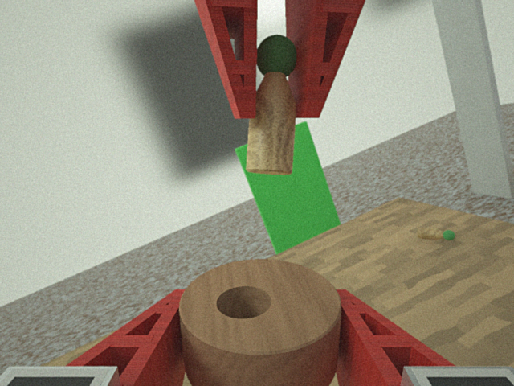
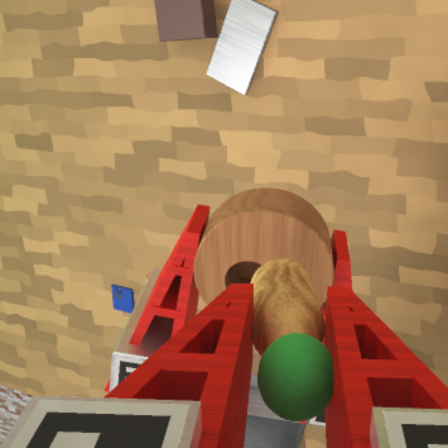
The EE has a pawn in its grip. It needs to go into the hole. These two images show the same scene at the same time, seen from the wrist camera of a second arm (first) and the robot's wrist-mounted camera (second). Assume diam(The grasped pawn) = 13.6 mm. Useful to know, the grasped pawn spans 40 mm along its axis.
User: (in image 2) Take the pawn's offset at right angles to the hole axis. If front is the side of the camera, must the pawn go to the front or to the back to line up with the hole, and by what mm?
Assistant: To the back, 20.0 mm.
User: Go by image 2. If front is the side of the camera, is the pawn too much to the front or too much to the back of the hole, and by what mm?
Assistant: Too much to the front, 20.0 mm.
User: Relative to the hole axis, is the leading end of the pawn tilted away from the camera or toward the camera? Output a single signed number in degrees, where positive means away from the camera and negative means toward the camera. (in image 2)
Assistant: +13
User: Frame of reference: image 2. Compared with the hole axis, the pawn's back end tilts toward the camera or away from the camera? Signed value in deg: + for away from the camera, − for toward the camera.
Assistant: -13
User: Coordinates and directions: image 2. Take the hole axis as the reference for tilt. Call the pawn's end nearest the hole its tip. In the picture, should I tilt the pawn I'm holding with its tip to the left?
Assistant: No
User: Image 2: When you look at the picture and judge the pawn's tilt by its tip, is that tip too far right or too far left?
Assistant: The tip is too far left.
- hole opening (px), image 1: (244, 301)
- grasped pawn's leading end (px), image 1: (269, 172)
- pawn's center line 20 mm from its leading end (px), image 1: (273, 104)
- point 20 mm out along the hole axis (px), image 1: (242, 226)
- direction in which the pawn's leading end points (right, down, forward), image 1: [-0.06, 1.00, 0.01]
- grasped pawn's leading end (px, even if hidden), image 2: (280, 287)
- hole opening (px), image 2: (248, 281)
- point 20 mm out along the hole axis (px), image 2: (239, 327)
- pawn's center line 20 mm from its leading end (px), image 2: (288, 331)
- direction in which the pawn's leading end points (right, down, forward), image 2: [-0.11, -0.11, 0.99]
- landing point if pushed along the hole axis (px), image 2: (284, 224)
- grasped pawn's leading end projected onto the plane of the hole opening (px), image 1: (269, 263)
